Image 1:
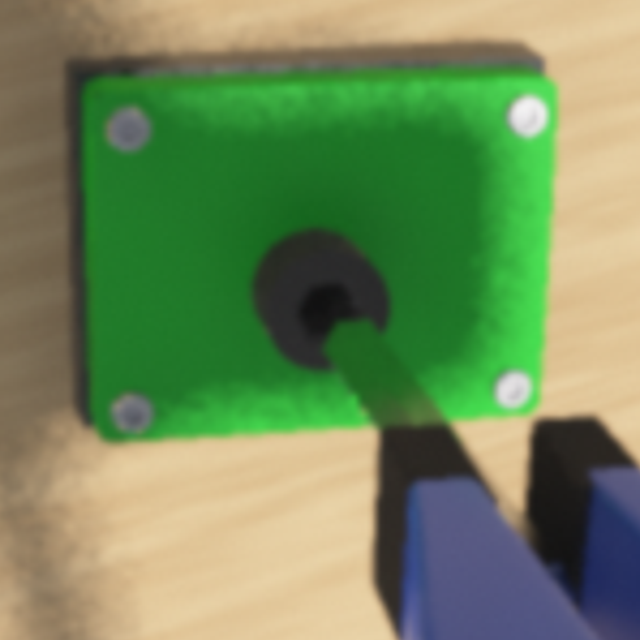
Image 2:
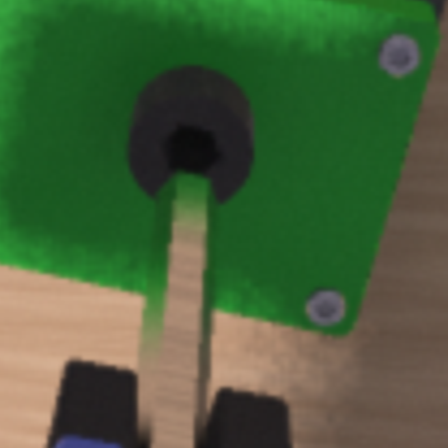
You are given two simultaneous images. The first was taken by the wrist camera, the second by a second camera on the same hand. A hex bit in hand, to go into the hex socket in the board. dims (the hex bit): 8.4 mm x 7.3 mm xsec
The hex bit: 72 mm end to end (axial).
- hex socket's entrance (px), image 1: [328, 311]
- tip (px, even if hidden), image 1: [352, 346]
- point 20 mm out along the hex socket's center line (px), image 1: [363, 361]
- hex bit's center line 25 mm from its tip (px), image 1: [403, 416]
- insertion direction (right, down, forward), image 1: [-0.09, -0.30, 0.95]
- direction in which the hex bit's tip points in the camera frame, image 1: [-0.10, -0.29, 0.95]
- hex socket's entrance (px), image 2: [190, 154]
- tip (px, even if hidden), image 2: [187, 197]
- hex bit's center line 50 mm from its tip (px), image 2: [170, 408]
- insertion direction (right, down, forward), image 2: [0.04, -0.37, 0.93]
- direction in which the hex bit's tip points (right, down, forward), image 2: [0.05, -0.37, 0.93]
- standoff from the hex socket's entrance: 13.9 mm
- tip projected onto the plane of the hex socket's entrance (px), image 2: [190, 153]
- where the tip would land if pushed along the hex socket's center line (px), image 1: [328, 312]
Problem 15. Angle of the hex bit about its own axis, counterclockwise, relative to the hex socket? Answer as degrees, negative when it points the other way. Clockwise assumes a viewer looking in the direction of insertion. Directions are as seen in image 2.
0.0
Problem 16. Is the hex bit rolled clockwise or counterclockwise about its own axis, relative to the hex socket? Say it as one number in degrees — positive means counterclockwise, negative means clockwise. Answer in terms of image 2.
0.0
